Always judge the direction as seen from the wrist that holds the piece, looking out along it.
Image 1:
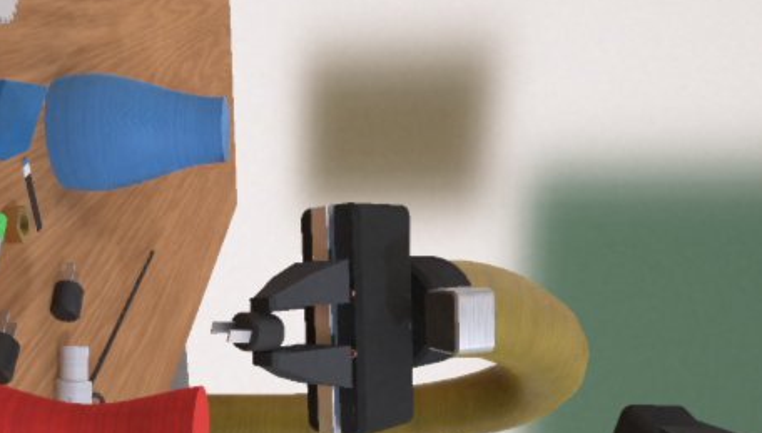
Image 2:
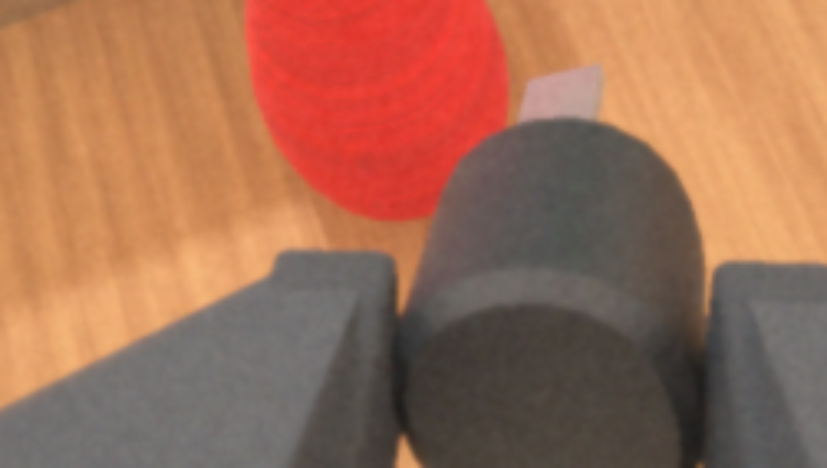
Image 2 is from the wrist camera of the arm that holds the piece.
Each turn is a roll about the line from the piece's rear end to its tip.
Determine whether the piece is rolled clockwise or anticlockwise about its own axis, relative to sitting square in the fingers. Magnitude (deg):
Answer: Anticlockwise, 19°
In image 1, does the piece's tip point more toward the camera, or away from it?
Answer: Toward
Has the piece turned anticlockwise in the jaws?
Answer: Yes
